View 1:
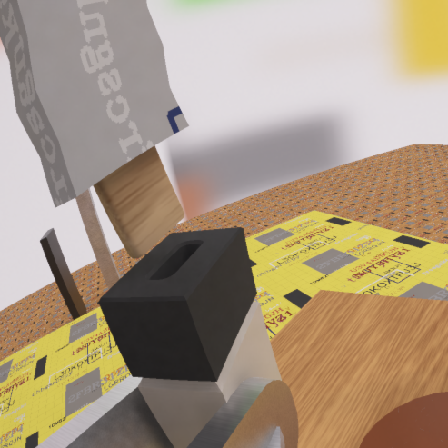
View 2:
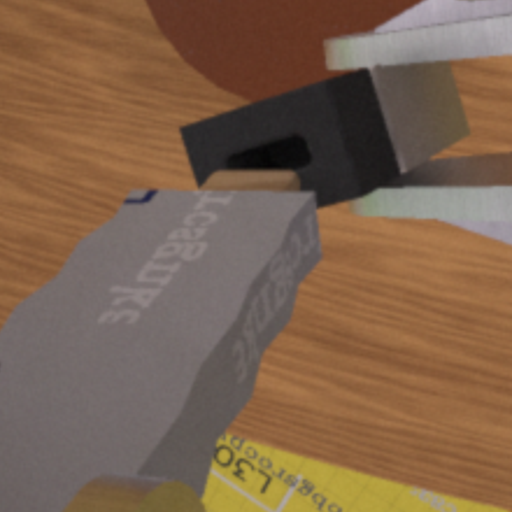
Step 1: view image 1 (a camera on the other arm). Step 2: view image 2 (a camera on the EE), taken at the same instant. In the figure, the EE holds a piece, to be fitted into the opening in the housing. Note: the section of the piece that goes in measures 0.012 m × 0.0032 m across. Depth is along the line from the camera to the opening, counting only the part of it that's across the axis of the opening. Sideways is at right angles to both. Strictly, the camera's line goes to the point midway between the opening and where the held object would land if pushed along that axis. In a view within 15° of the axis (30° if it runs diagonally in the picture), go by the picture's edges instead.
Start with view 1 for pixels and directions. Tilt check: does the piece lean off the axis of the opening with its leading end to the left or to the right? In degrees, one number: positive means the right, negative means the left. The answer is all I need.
14.5
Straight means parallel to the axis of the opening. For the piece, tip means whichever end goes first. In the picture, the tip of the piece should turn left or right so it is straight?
left
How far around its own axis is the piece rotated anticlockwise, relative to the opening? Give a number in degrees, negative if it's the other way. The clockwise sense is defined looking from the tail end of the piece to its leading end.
-17.3
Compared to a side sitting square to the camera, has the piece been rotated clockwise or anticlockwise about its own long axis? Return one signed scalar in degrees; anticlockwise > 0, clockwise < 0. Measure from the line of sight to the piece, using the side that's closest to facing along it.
33.6
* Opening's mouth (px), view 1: (175, 258)
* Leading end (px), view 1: (159, 236)
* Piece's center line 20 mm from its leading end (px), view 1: (105, 113)
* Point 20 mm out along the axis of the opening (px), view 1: (150, 125)
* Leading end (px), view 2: (256, 182)
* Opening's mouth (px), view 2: (265, 161)
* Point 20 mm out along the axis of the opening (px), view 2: (180, 197)
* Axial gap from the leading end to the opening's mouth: 4 mm
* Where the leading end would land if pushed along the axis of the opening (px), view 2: (270, 176)
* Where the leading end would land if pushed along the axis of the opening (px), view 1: (165, 259)
